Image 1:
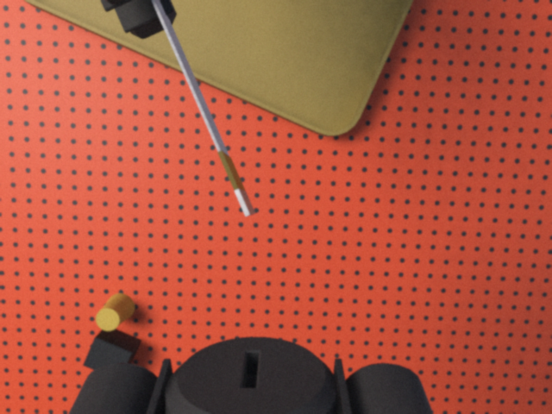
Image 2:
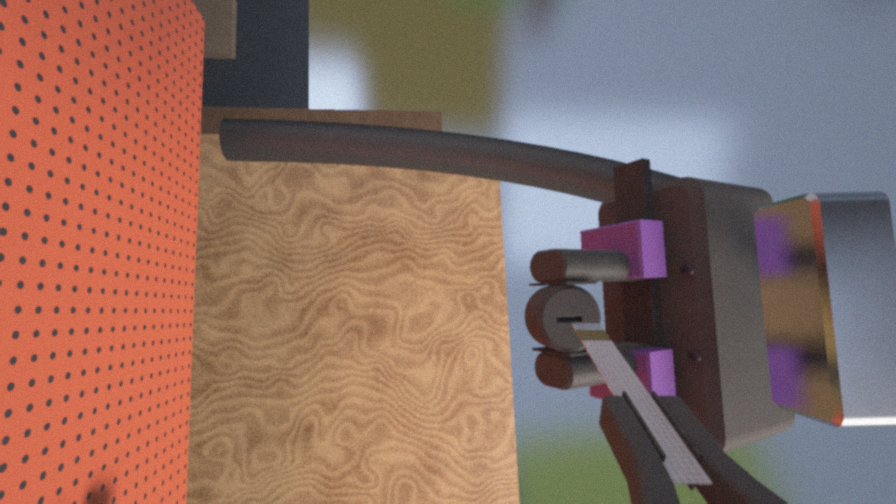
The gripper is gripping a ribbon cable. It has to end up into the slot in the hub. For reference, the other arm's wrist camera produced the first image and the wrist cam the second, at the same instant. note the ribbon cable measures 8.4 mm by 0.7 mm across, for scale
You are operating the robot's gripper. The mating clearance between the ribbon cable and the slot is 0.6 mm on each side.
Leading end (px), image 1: (251, 214)
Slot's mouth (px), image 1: (251, 367)
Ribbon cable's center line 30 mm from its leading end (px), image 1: (172, 36)
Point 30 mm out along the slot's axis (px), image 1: (249, 164)
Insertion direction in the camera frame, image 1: [0.00, 0.99, 0.13]
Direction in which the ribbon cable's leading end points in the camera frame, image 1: [0.40, 0.91, -0.02]
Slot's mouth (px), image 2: (569, 319)
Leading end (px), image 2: (585, 324)
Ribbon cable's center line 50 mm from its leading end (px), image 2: (664, 446)
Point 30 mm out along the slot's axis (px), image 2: (612, 325)
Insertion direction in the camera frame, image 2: [-0.14, 0.10, 0.99]
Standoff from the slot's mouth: 22 mm
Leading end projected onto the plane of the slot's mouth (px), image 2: (557, 320)
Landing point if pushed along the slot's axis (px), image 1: (252, 352)
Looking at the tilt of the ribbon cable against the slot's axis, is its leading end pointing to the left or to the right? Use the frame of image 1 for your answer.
Right
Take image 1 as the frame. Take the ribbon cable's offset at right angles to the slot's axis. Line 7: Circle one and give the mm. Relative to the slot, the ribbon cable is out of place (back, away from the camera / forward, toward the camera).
Back, away from the camera, 5 mm
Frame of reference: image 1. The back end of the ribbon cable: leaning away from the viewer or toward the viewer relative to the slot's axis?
Away
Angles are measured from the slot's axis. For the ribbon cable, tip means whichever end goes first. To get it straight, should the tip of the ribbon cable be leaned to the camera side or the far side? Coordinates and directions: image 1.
Lean it 10° to the far side.
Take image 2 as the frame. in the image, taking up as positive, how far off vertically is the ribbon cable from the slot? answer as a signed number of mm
-1 mm
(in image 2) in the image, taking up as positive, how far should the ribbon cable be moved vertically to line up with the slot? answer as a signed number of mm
+1 mm
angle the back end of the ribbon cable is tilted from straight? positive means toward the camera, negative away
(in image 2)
+4°
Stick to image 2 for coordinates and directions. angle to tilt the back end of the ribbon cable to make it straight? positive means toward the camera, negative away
-4°
